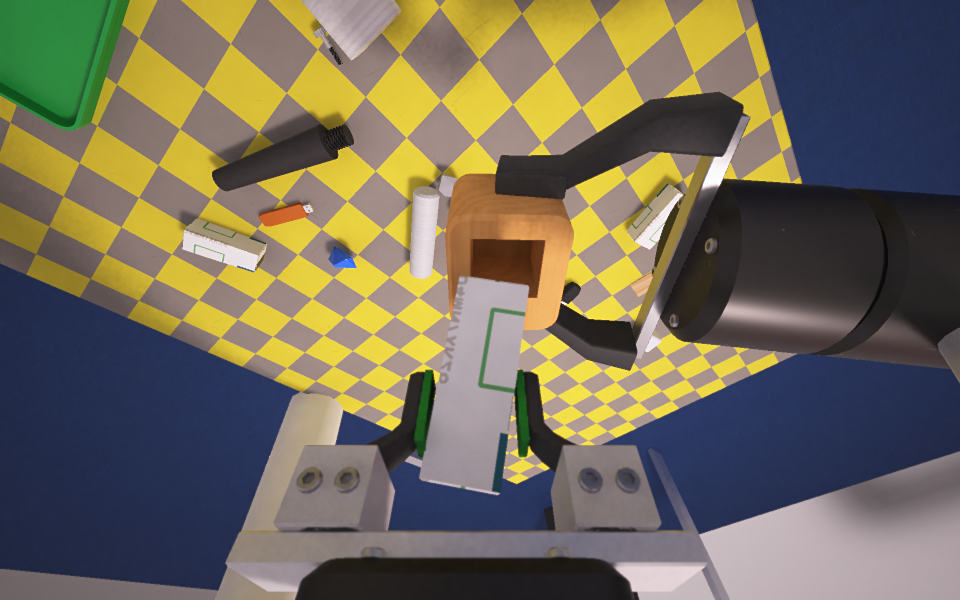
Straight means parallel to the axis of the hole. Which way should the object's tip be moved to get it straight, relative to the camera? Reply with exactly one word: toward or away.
away
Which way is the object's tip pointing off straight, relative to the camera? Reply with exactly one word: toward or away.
toward
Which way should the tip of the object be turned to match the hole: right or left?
Left
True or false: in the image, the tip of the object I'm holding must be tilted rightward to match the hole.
False
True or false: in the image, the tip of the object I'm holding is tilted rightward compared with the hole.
True
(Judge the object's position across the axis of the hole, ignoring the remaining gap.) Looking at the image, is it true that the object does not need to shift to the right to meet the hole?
No
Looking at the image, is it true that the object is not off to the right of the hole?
Yes
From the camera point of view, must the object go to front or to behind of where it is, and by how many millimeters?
To front, 2.3 mm
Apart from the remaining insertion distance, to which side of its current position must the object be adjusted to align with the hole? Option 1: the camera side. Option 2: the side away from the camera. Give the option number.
1
